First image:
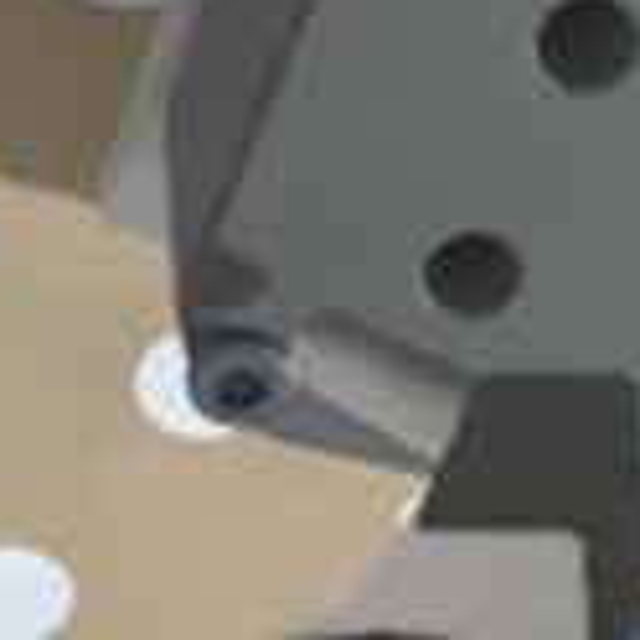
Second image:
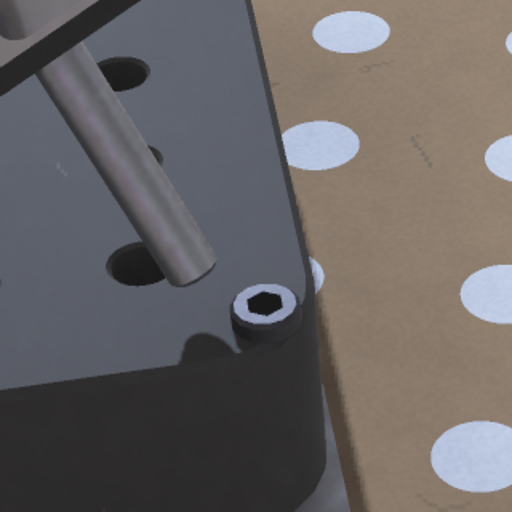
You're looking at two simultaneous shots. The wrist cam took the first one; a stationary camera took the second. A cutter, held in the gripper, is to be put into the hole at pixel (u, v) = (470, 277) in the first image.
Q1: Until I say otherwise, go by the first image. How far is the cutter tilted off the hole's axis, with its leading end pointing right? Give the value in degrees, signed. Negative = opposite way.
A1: -28
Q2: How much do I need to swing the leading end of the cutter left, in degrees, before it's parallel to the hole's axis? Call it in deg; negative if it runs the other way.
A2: -28
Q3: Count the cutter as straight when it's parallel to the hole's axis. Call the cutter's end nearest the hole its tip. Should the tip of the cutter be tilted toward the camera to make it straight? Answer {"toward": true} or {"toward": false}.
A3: {"toward": true}
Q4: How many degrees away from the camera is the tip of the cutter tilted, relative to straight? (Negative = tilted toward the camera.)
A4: 11°
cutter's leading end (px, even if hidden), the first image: [324, 348]
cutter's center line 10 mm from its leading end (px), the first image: [413, 395]
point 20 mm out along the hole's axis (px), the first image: [526, 476]
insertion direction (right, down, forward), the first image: [-0.25, -0.60, 0.76]
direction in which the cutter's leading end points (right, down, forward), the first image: [-0.66, -0.29, 0.70]
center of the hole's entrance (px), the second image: [141, 263]
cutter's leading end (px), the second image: [196, 274]
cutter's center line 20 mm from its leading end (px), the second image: [86, 102]
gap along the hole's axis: 4.5 mm
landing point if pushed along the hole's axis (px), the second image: [200, 309]
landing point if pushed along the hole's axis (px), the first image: [316, 306]
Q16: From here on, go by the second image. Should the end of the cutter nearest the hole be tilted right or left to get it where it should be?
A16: left
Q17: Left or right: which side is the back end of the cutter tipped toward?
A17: Left
